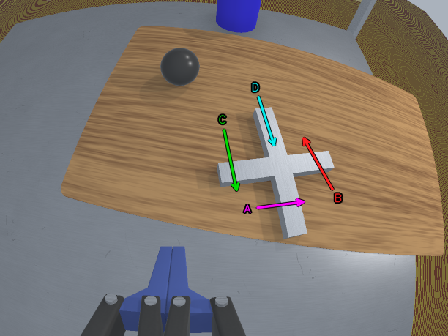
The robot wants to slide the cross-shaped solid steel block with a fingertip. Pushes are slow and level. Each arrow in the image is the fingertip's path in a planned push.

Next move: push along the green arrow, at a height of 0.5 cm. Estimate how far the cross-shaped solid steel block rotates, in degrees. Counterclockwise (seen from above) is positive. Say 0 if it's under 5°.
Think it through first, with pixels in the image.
The push goes from (224, 130) to (236, 189).
In the image, it goes mostly down.
The center of mass is at (279, 167).
The push's line passes left of the center of mass.
Pushing down, left of the center of mass, turns it counterclockwise.
Answer: 29
